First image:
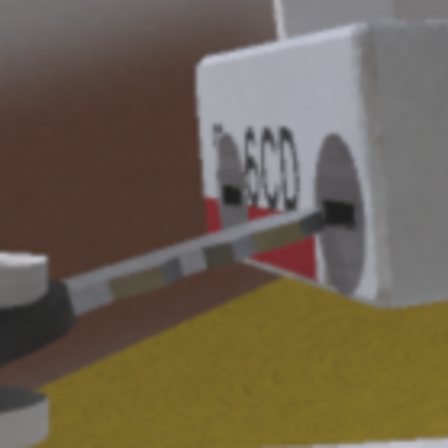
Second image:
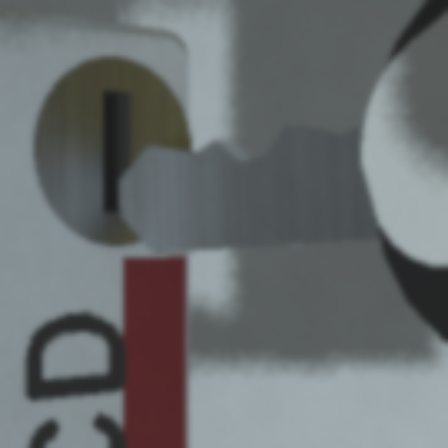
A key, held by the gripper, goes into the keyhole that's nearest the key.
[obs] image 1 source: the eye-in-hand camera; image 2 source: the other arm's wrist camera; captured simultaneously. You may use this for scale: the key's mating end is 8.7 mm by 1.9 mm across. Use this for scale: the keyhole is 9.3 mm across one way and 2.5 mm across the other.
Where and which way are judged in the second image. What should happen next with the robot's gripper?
Swing the key's tail end 3° down in the image and 11° closer to the camera, pivoting on its tip. Move the key 3.6 mm up in the image. Then slide it straight in.
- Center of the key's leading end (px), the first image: [318, 218]
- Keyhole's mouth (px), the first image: [339, 214]
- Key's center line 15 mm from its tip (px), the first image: [160, 268]
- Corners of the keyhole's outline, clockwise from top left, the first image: [323, 198], [354, 203], [356, 231], [325, 225]
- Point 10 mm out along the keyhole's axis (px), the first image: [228, 226]
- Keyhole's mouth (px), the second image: [116, 151]
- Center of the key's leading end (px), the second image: [128, 198]
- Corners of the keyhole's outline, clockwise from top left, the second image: [103, 90], [130, 92], [130, 212], [103, 211]
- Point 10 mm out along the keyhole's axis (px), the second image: [200, 146]
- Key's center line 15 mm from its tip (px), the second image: [288, 184]
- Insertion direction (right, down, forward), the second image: [-0.75, 0.00, 0.66]
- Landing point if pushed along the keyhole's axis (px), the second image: [121, 198]
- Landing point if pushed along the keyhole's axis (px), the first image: [327, 217]
